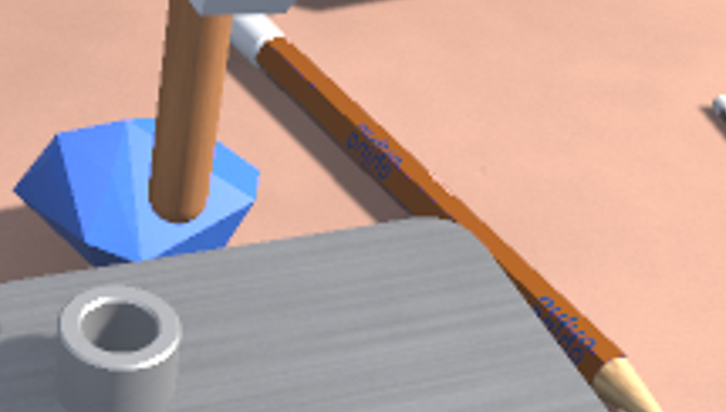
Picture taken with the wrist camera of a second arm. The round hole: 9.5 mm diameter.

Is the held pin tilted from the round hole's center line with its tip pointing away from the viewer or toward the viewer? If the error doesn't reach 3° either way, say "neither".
neither
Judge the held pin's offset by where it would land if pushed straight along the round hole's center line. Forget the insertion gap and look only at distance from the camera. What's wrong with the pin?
Too far from the camera.
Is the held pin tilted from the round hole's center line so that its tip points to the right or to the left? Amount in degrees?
left, 1°
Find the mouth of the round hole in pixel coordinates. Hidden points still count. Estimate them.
(119, 324)
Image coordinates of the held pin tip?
(175, 217)
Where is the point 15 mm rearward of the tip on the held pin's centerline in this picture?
(187, 117)
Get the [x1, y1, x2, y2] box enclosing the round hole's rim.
[81, 299, 157, 350]
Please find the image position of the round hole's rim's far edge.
(121, 299)
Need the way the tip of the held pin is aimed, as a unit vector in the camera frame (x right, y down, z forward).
[-0.10, 0.86, 0.50]
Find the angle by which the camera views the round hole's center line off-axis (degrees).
48°
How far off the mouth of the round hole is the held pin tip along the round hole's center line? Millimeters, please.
11.6 mm
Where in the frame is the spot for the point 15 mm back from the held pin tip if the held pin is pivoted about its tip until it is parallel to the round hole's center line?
(184, 118)
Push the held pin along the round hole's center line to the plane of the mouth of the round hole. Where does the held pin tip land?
(168, 289)
